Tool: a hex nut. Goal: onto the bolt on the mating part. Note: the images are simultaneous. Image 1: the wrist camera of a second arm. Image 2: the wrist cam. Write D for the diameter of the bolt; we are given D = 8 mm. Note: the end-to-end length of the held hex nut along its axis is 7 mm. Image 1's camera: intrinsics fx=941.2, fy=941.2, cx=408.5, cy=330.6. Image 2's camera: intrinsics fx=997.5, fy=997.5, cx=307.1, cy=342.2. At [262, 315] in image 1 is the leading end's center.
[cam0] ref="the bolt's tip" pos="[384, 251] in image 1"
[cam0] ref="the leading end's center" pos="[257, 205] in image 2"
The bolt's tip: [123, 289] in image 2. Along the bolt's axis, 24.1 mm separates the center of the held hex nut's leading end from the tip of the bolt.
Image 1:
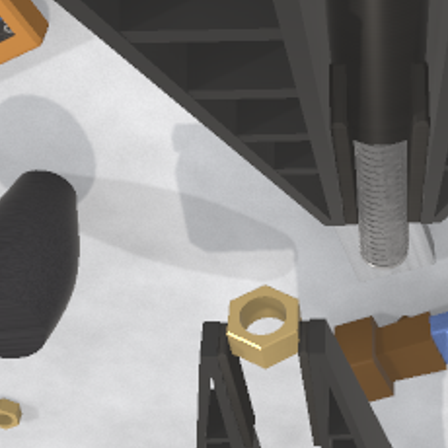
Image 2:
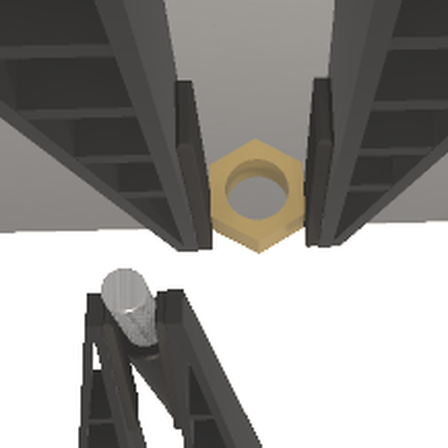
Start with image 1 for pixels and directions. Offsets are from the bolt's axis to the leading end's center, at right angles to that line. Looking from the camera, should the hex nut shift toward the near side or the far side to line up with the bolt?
Near side
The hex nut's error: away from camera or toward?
Away from the camera.
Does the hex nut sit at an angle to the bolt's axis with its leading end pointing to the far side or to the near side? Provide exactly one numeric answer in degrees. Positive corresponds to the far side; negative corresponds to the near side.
0
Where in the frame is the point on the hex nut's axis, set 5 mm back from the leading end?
[266, 330]
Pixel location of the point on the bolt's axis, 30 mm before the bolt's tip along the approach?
[387, 354]
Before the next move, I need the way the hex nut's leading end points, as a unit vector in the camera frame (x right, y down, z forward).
[0.00, -0.57, -0.82]
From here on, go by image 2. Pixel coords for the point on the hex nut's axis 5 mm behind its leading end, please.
[257, 193]
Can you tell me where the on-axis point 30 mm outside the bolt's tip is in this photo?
[92, 234]
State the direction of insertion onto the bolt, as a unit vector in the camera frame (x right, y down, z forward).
[-0.04, 0.20, 0.98]
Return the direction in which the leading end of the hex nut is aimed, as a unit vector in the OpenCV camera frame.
[-0.04, 0.19, 0.98]
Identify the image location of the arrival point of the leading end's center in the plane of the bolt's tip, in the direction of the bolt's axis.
[259, 253]
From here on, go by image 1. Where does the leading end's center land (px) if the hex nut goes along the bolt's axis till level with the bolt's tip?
[244, 229]
